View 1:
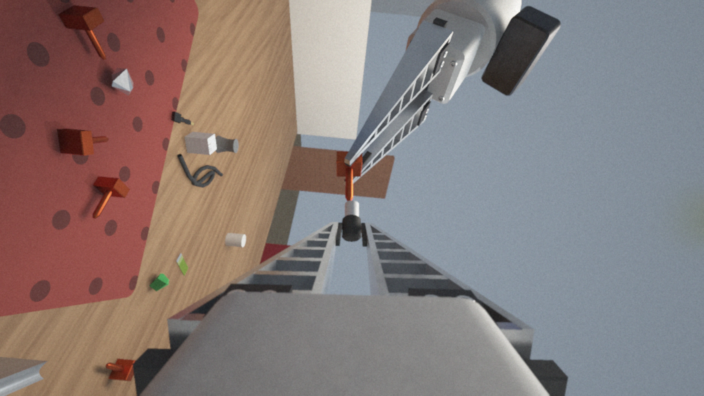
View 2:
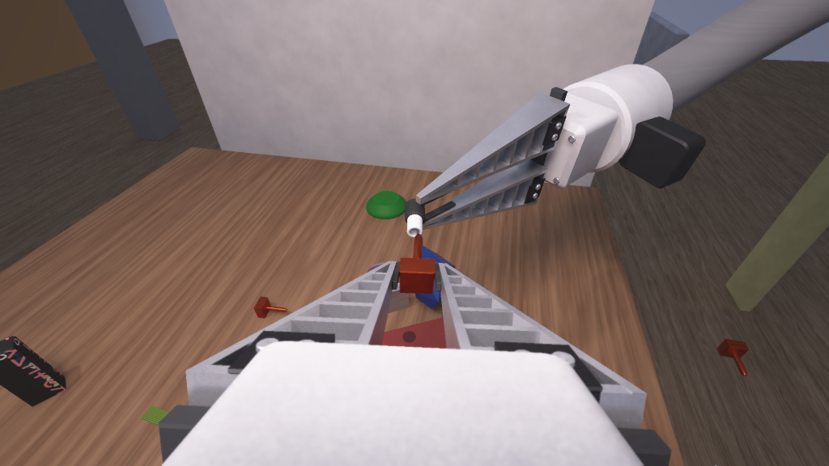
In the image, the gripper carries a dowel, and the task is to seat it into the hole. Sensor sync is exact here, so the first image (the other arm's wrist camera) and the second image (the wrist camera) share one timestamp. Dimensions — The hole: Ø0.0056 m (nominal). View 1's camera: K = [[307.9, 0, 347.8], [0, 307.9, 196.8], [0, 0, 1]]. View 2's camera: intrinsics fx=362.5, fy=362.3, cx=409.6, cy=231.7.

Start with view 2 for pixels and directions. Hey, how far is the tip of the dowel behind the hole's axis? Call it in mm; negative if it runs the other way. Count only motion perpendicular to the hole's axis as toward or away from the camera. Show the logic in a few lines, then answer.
View 2: tip at [418, 234], hole at [414, 232]
View 1: tip at [349, 201], hole at [351, 203]
Let g be the gap along the axis, d the offset away from view 2's camera, and s the offset to the right in view 2
s ≈ 2.1 mm
In view 2 it looks 1.4 mm out along the axis: 0.69 g + 0.73 d - 0.01 s = 1.4
In view 1 it looks -1.7 mm across the axis (right is positive): -1.0 d + 0.05 s = -1.7
Solving: g = 0.1 mm, d = 1.8 mm
Answer: 1.8
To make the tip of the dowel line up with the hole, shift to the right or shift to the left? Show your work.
Tip at [418, 234], hole at [414, 232]
Gap along the axis ≈ 0.1 mm
Pushed straight in, it lands at [418, 234]
Its miss has a component of 3.9 px to the right
Scale that way ≈ 1.82 px/mm
Offset = 3.9 / 1.82 = 2.1 mm
Answer: Left
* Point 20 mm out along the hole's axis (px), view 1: [351, 176]
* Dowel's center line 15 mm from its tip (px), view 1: [349, 181]
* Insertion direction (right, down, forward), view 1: [-0.01, 0.87, -0.49]
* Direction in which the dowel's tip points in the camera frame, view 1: [0.00, 0.86, -0.51]
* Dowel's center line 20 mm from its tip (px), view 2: [417, 262]
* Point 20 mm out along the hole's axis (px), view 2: [414, 259]
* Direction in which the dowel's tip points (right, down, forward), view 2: [0.04, -0.69, 0.72]
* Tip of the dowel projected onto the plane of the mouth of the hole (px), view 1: [349, 201]
